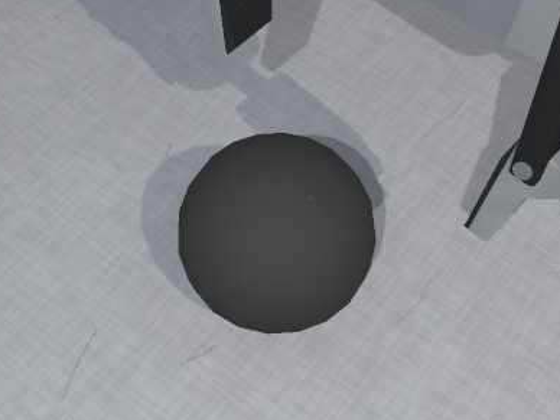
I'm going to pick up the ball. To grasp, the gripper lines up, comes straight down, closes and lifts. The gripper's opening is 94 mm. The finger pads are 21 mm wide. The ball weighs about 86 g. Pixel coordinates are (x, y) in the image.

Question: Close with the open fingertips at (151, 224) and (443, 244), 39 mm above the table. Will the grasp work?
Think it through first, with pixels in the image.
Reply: Way in: clear.
The fingers overlap it by 26 mm from their tips.
Width at the pads: 63 mm
Once gripped, the pads press on it about 10° from head-on.
Weight: about 86 g
Center of mass: (276, 236), 2 mm horizontally from the middle of where it's gripped
The pads can hold that.
Answer: Yes.
